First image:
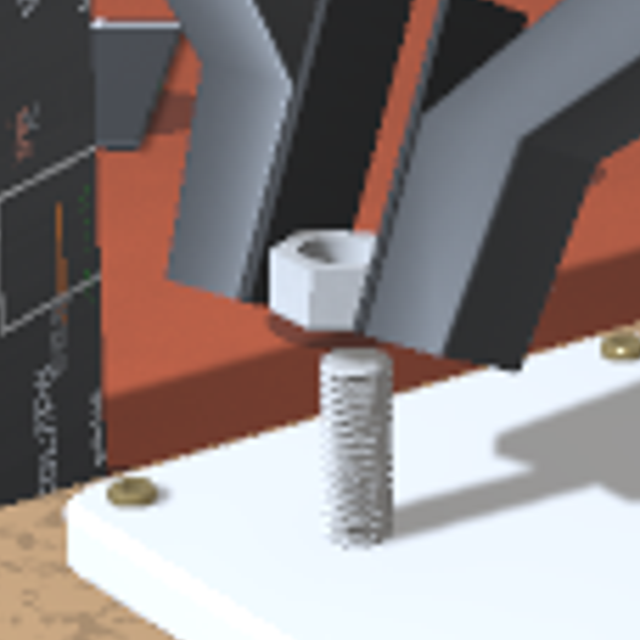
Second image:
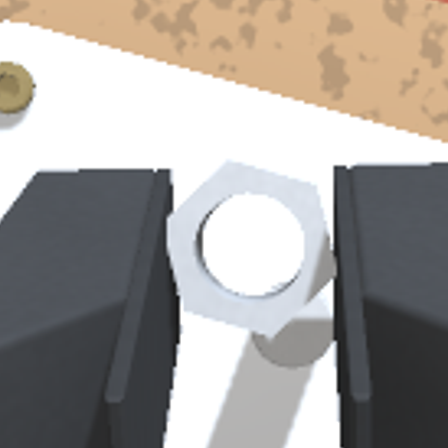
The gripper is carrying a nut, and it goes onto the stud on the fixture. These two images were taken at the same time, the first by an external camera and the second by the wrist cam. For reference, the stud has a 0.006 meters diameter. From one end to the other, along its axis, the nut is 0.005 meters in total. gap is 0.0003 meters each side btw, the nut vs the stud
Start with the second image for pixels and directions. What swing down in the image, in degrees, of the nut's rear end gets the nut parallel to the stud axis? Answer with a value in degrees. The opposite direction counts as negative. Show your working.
Leading end at (253, 244)
10 mm back along its center line: (245, 253)
If it were straight, that would be at (247, 242)
The difference has a component of 11.0 px down in the image
At about 17.54 px/mm, that's 11.0 / 17.54 = 0.6 mm
Its rear end leans asin(0.6 / 10) = 3° that way, so its leading end points up in the image
Answer: -3

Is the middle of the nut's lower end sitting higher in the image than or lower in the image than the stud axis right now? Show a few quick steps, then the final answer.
Leading end at (253, 244), stud at (292, 326)
Gap along the axis ≈ 6.7 mm
Pushed straight on, it lands at (256, 244)
Its miss has a component of 81.7 px up in the image
Scale that way ≈ 14.48 px/mm
Offset = 81.7 / 14.48 = 5.6 mm
Answer: Higher

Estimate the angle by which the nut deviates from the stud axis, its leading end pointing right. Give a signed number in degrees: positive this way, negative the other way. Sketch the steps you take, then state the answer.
Leading end at (253, 244)
10 mm back along its center line: (245, 253)
If it were straight, that would be at (247, 242)
The difference has a component of 2.6 px left
At about 17.65 px/mm, that's 2.6 / 17.65 = 0.1 mm
Its rear end leans asin(0.1 / 10) = 1° that way, so its leading end points right
Answer: 1

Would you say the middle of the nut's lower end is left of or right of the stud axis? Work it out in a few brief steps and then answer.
Leading end at (253, 244), stud at (292, 326)
Gap along the axis ≈ 6.7 mm
Pushed straight on, it lands at (256, 244)
Its miss has a component of 36.0 px left
Scale that way ≈ 14.58 px/mm
Offset = 36.0 / 14.58 = 2.5 mm
Answer: Left
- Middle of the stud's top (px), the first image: (356, 359)
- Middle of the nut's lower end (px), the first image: (337, 311)
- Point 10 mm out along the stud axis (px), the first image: (356, 245)
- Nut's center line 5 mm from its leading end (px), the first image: (340, 252)
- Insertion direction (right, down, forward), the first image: [0.01, 0.92, 0.39]
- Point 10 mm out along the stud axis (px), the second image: (292, 335)
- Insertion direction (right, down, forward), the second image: [0.05, 0.01, 1.00]
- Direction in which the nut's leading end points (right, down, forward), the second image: [0.06, -0.05, 1.00]
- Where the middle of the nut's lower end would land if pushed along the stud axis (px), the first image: (337, 388)
